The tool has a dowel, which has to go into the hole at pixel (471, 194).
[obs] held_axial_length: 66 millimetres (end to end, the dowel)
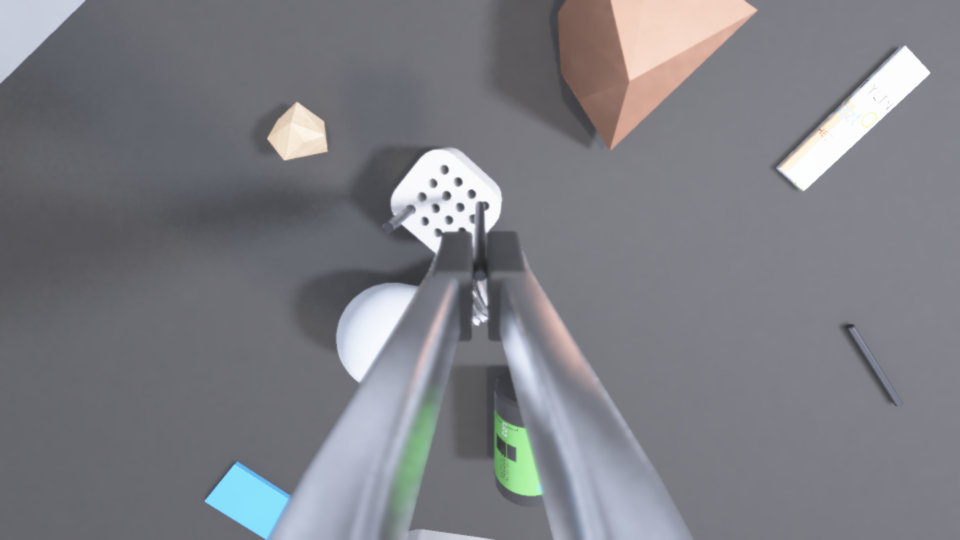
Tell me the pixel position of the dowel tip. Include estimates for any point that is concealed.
(479, 204)
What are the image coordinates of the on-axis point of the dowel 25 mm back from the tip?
(479, 225)
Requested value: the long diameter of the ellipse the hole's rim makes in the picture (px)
10
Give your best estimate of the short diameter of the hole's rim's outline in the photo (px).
10
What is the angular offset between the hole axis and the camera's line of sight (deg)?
10
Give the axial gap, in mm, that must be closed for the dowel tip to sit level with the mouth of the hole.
Unclear when looking along the axis: probably 11 to 31 mm. A look from the side would help.
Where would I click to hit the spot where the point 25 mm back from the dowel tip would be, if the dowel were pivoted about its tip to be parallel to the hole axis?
(475, 215)
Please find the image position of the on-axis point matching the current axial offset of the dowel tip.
(467, 199)
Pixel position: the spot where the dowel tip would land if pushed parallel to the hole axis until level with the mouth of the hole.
(482, 199)
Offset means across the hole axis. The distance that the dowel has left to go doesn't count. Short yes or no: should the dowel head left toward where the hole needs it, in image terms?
Yes
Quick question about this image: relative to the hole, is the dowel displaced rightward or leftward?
It's displaced rightward.
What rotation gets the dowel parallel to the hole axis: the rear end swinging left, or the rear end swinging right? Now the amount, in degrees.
4 deg left
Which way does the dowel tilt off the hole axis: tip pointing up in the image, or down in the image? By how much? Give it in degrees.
9 deg up
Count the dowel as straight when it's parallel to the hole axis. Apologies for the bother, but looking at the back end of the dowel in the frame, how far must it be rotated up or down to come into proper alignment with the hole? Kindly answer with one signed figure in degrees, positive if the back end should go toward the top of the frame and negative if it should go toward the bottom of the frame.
+9°
